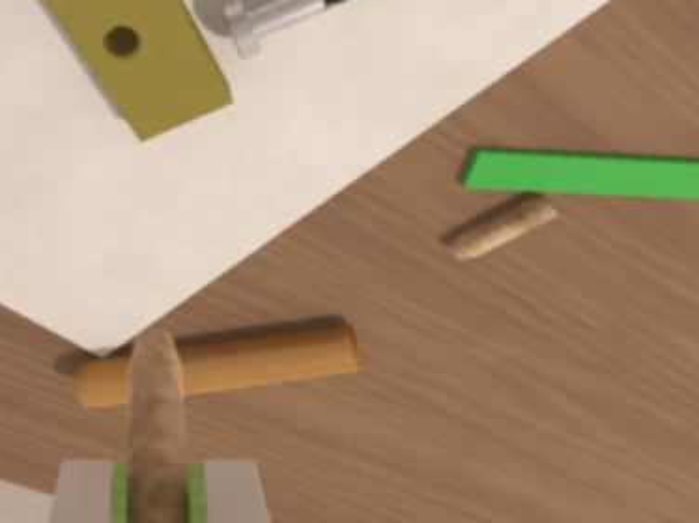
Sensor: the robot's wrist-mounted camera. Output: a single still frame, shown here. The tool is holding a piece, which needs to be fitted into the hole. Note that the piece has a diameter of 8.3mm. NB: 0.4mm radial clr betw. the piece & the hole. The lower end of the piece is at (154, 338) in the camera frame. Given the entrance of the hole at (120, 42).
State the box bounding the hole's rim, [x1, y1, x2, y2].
[103, 27, 138, 57]
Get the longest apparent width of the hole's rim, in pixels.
35 px
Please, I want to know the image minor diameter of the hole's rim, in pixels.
30 px
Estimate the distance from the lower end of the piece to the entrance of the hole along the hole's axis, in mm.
88 mm
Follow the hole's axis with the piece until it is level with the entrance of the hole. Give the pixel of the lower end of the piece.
(135, 47)
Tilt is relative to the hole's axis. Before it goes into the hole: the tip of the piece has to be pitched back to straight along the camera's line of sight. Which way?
Away from the lens
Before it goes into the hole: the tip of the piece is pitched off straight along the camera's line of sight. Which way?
Toward the lens
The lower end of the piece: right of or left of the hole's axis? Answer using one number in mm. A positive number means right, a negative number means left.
4
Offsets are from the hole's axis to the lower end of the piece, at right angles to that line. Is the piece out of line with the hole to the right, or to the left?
right
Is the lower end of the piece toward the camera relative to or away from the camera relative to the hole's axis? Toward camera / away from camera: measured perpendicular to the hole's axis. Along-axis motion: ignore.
away
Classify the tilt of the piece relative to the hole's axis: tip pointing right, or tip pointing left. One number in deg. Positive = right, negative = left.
2
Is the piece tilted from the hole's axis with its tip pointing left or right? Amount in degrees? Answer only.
right, 2 degrees
